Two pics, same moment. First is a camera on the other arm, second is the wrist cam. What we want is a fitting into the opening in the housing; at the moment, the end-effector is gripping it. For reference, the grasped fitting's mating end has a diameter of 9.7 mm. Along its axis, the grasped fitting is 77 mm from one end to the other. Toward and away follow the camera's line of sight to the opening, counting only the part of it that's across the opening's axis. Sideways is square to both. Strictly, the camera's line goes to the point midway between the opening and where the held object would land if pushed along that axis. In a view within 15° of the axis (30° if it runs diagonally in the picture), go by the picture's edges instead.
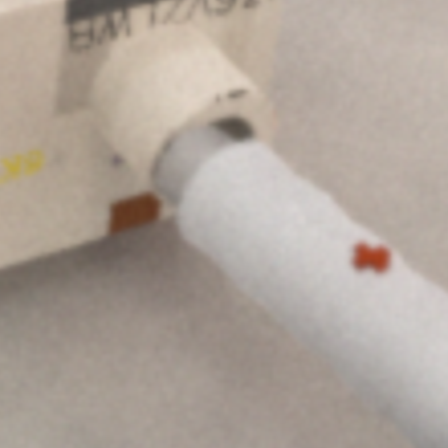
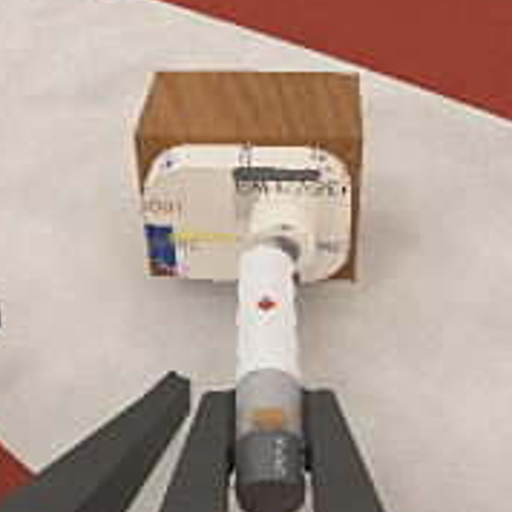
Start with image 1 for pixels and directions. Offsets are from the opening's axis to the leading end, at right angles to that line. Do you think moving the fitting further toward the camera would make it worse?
Yes
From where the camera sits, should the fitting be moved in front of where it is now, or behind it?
behind
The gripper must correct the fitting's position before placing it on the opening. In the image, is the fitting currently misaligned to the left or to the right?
To the left
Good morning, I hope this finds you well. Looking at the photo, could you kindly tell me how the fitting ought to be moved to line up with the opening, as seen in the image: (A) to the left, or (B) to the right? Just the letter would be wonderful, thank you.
B
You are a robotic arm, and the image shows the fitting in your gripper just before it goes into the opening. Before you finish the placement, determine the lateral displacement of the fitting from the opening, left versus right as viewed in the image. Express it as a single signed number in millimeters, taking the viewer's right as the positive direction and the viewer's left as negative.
-2.8 mm
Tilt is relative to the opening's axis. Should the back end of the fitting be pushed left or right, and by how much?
Left, 5°
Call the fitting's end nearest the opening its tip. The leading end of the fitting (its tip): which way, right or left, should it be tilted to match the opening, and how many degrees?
Right, 5°
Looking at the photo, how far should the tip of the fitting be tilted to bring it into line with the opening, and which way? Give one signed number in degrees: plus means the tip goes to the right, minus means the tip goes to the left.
5°
